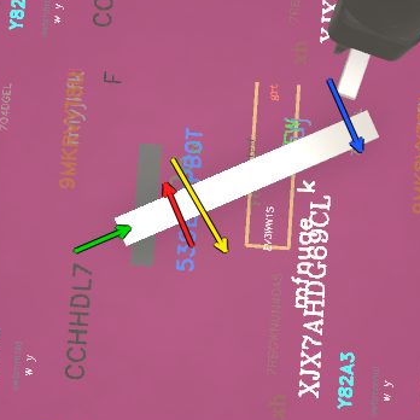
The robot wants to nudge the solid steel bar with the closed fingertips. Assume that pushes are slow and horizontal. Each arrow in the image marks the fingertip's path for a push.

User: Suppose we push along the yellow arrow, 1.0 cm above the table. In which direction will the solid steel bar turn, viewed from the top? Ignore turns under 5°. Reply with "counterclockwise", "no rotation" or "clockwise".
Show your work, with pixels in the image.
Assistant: The push goes from [173, 160] to [225, 250].
In the image, it goes mostly down.
The center of mass is at [246, 178].
The push's line passes left of the center of mass.
Pushing down, left of the center of mass, turns it counterclockwise.
Answer: counterclockwise
